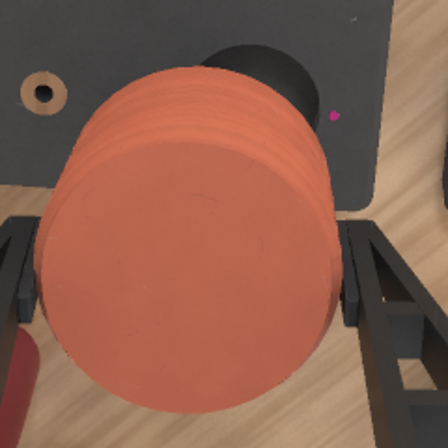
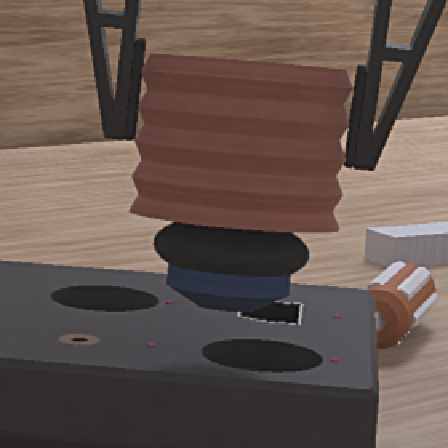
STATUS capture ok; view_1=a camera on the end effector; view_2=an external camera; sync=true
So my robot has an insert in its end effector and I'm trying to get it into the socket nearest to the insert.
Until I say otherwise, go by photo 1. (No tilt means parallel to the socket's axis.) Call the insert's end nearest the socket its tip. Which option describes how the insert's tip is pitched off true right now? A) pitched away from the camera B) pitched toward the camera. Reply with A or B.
A
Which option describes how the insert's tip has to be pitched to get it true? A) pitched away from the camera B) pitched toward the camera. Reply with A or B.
B
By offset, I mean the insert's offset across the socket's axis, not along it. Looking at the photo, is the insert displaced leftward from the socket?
Yes
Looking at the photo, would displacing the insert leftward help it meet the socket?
No
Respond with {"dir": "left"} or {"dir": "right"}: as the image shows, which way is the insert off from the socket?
{"dir": "left"}
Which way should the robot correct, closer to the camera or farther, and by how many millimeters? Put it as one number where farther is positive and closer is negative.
-6.5 mm
